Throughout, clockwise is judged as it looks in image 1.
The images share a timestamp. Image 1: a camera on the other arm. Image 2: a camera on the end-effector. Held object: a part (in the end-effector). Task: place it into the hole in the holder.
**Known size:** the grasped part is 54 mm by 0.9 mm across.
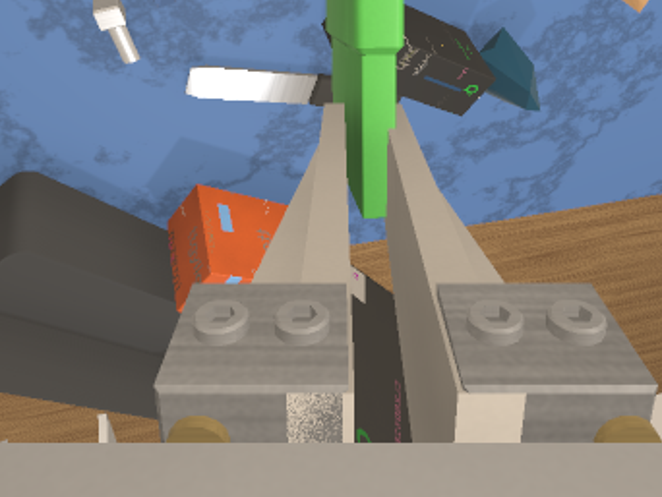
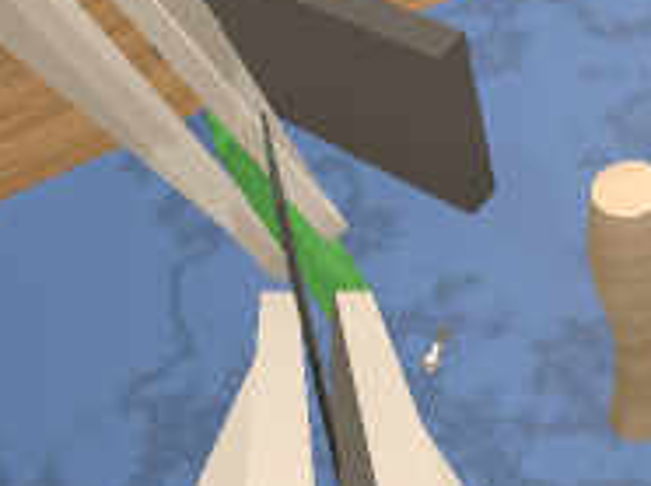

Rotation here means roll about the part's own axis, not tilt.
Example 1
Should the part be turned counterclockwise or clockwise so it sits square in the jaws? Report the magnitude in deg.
13° counterclockwise
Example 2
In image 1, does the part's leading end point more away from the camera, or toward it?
Toward
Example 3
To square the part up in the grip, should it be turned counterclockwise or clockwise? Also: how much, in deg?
13° counterclockwise
